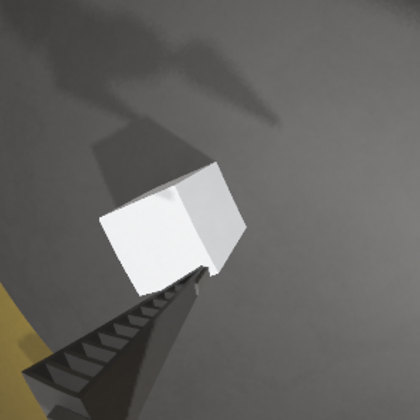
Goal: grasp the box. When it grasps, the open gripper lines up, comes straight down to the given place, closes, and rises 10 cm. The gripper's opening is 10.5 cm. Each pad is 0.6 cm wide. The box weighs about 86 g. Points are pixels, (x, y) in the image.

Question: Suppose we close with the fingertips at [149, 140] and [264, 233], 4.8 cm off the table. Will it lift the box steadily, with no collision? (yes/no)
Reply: no
